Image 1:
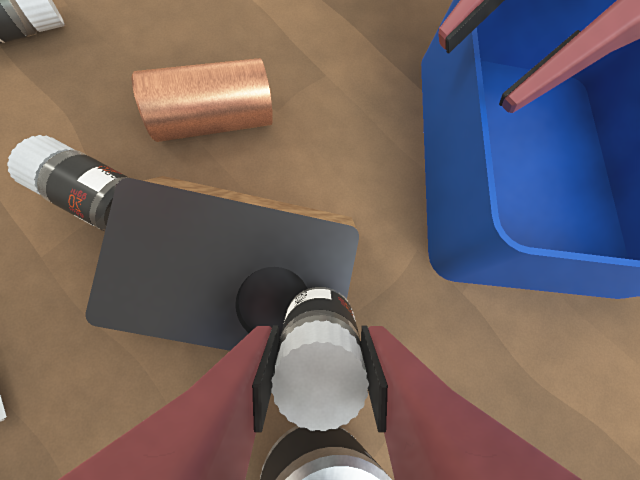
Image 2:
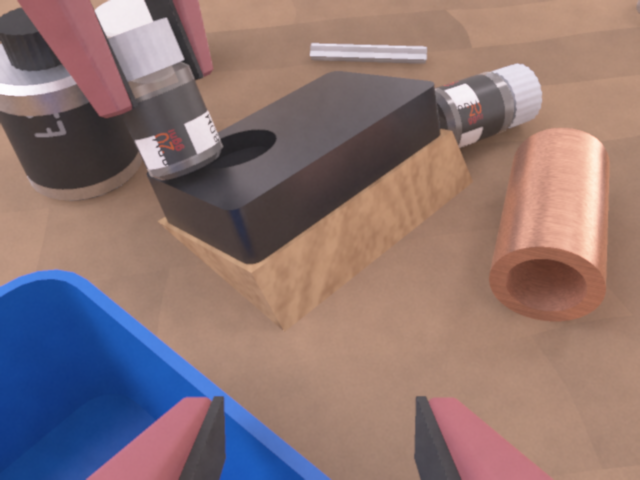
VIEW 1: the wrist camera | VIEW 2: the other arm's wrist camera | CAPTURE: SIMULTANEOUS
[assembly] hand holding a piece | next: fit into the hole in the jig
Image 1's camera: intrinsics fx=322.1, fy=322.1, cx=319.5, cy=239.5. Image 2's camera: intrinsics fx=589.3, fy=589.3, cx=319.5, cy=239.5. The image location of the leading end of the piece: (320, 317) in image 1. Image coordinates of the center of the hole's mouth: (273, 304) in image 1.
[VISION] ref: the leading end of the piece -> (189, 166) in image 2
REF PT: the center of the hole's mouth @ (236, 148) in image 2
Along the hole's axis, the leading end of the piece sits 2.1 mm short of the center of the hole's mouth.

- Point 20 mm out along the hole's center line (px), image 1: (269, 315)
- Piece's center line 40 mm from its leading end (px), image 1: (320, 383)
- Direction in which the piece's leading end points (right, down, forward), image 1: [0.00, -0.15, 0.99]
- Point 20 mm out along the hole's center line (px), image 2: (216, 89)
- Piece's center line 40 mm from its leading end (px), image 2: (131, 37)
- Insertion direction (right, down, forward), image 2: [0.23, 0.81, 0.54]
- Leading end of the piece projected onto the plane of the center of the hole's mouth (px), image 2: (191, 172)
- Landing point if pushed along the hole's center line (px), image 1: (319, 315)
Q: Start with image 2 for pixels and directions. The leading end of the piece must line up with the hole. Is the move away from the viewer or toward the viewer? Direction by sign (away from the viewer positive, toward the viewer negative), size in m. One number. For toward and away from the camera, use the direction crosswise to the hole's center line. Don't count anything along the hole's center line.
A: +0.0066
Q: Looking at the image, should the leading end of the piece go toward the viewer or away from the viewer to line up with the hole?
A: Away
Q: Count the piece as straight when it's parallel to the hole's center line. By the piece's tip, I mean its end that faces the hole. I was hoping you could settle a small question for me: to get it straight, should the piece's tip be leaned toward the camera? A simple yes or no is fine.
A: No
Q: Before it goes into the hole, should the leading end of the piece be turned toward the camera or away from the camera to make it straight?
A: away
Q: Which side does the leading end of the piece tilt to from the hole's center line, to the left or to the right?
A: Right
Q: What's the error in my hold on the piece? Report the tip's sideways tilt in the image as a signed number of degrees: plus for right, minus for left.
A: 3°
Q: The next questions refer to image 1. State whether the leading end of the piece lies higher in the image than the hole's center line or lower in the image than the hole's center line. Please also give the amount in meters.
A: Lower, 0.0045 m
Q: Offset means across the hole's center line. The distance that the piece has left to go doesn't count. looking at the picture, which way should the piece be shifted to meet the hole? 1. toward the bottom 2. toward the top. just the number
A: 2
